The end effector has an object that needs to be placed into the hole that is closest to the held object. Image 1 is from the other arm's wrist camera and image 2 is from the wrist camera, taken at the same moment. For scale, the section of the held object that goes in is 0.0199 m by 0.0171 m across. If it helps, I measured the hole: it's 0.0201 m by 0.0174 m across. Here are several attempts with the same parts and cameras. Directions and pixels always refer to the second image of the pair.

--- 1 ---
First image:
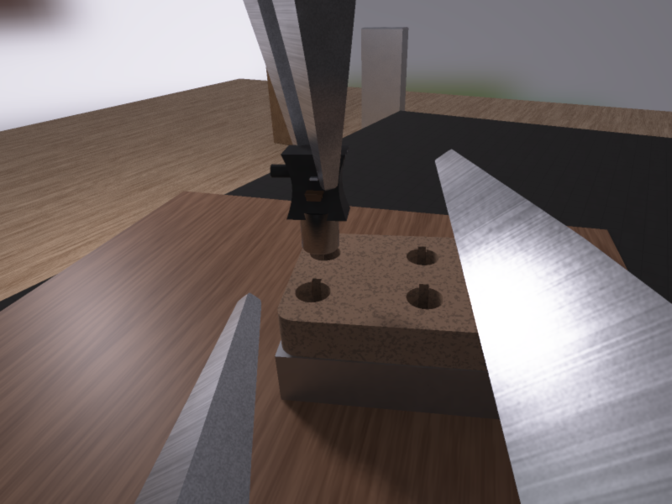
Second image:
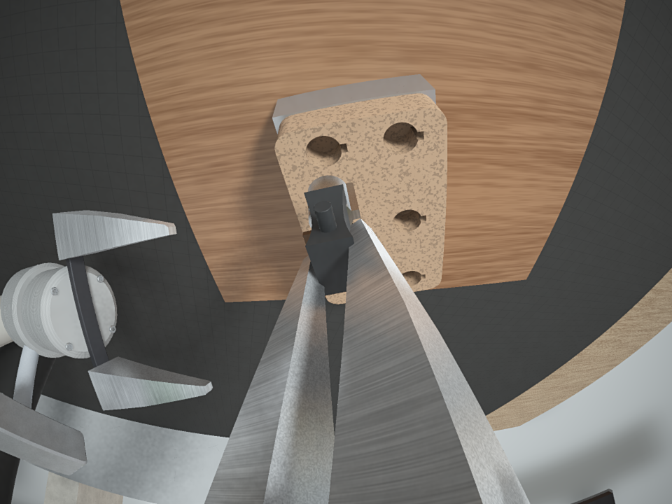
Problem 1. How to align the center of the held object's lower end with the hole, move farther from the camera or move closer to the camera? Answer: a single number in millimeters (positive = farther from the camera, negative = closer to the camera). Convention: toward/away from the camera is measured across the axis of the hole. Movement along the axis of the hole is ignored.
-5
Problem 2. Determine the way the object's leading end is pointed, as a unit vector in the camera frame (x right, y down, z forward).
[-0.09, -0.71, 0.70]

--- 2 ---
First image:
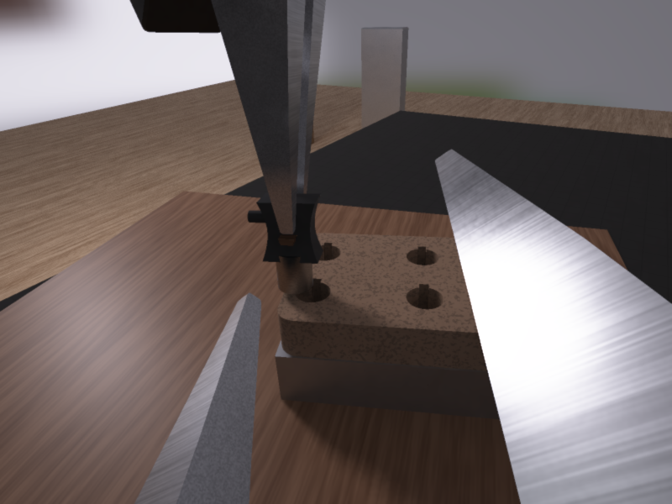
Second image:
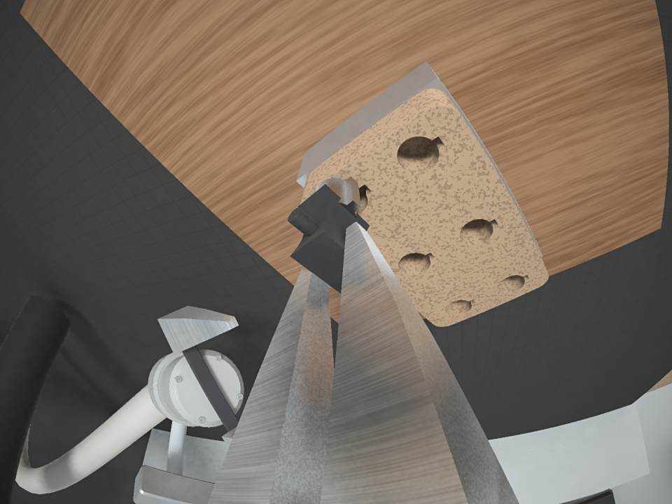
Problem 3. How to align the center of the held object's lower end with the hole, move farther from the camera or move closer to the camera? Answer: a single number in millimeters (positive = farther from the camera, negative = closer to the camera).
5
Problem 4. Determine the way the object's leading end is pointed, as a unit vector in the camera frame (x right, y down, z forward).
[0.00, -0.67, 0.75]

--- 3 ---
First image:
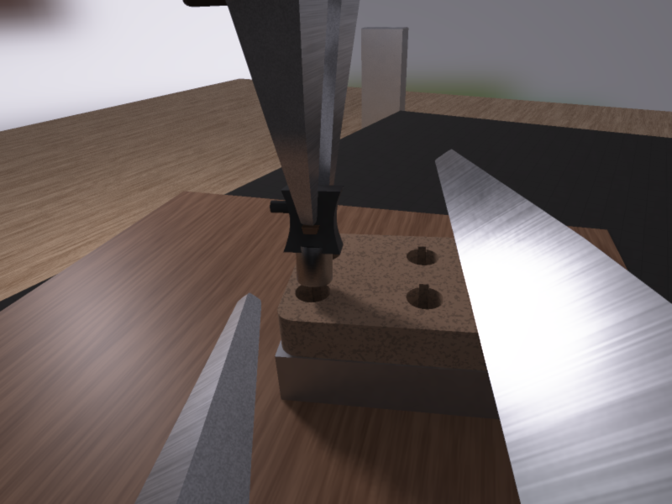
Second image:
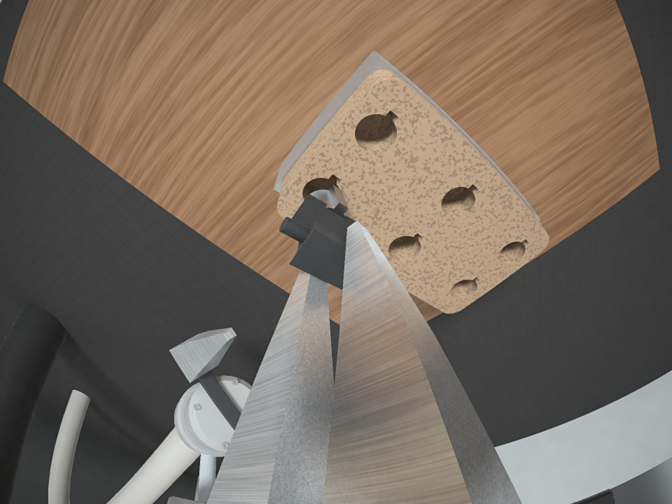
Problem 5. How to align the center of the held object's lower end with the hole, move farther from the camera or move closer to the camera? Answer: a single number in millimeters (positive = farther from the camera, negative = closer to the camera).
-2
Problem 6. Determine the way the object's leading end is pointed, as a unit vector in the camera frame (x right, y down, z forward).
[-0.13, -0.54, 0.83]

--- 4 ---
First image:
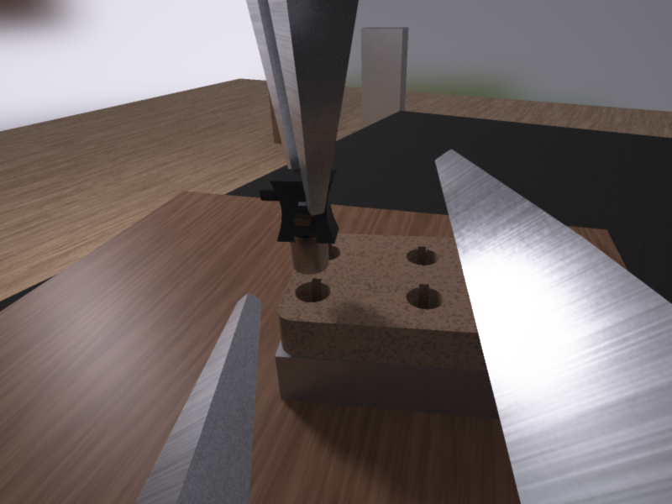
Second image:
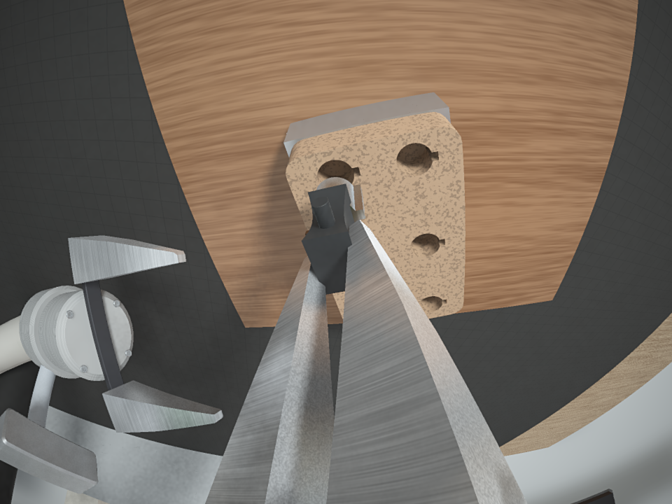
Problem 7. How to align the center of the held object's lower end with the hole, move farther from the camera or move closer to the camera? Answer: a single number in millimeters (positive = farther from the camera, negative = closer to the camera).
0
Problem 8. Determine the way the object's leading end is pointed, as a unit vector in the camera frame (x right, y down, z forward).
[0.00, -0.67, 0.75]
